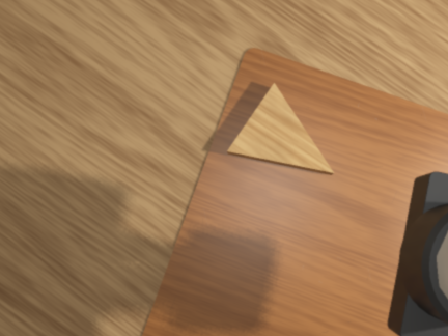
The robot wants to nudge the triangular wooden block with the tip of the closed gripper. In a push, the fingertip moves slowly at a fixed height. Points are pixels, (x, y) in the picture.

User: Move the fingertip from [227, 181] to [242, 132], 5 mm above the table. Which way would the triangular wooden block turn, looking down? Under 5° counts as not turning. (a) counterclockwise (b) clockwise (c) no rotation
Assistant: b
